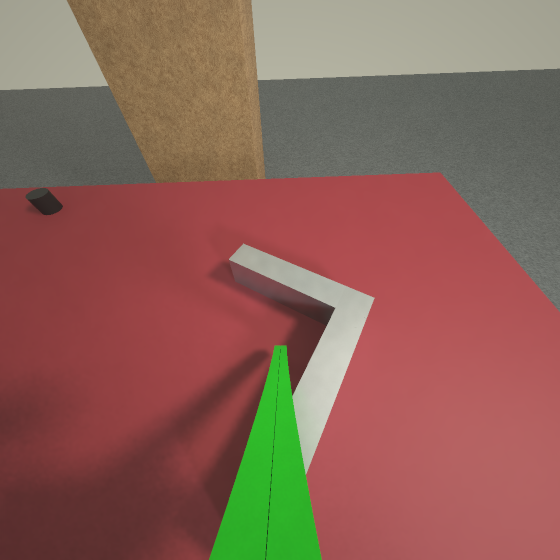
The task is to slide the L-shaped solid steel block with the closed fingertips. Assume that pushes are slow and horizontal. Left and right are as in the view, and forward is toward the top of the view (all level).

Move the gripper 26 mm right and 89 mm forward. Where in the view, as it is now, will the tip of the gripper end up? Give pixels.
[308, 256]

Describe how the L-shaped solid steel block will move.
It slides, and turns clockwise by about 5° (seen from above).

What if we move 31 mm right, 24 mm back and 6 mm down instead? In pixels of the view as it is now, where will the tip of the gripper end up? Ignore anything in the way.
[327, 386]

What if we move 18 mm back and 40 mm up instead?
[279, 353]

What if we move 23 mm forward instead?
[280, 318]

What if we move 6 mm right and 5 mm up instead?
[289, 345]

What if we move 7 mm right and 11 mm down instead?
[289, 353]
